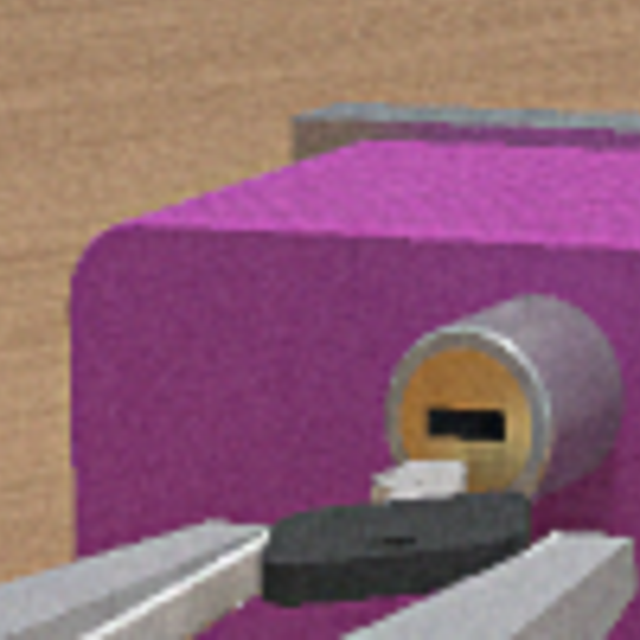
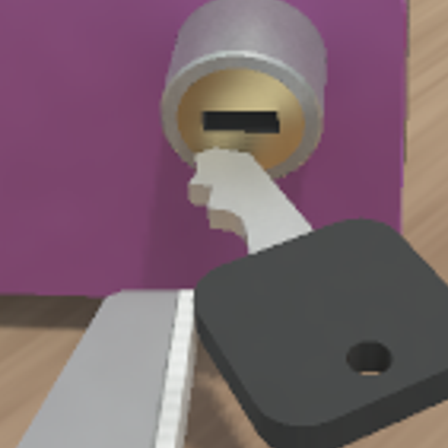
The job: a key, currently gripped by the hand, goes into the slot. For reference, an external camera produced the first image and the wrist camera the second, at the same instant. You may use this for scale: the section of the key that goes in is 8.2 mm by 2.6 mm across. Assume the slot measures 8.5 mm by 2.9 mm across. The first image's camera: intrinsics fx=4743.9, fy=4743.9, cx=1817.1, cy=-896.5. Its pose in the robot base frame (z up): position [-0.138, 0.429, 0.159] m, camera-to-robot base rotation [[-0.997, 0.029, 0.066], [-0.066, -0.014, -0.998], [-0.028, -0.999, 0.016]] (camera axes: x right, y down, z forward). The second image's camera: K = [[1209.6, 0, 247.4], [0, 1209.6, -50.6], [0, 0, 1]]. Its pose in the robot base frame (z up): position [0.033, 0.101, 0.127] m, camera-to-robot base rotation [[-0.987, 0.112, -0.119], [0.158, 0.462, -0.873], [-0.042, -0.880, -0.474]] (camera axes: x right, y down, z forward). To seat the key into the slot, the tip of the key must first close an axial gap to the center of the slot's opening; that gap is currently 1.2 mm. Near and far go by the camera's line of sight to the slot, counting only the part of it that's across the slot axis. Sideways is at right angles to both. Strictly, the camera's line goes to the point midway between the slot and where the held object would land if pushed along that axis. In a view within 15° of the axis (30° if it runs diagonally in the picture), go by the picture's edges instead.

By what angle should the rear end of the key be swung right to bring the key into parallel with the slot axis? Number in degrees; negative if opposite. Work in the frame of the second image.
-29

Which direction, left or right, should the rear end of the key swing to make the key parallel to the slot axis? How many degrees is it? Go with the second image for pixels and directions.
Left, 29°

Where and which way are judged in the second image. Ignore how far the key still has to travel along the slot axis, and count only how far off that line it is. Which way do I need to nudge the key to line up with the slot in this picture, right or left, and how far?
Right, 3.1 mm

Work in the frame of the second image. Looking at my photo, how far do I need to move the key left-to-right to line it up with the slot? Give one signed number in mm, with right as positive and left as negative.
+3.1 mm

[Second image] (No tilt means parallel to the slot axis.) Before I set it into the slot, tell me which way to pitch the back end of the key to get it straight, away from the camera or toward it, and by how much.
Away from the camera by 9°

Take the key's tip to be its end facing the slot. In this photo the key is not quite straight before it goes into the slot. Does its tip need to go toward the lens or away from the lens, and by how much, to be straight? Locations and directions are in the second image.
Toward the lens, 9°

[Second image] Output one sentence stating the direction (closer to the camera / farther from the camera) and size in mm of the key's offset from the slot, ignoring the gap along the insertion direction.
The key is 5.3 mm farther from the camera.

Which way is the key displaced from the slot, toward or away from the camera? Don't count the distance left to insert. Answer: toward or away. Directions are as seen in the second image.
away

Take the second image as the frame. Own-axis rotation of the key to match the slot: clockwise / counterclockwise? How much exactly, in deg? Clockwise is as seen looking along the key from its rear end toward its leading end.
Clockwise, 2°
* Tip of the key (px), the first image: (422, 474)
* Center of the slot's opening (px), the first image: (465, 424)
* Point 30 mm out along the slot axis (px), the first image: (267, 513)
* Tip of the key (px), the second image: (206, 160)
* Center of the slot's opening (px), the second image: (240, 121)
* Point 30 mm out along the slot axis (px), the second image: (209, 323)
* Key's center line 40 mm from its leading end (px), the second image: (393, 403)
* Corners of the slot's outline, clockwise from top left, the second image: (201, 110), (278, 111), (279, 133), (203, 131)
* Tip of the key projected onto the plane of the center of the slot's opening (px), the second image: (207, 154)
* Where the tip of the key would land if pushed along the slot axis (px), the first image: (430, 471)
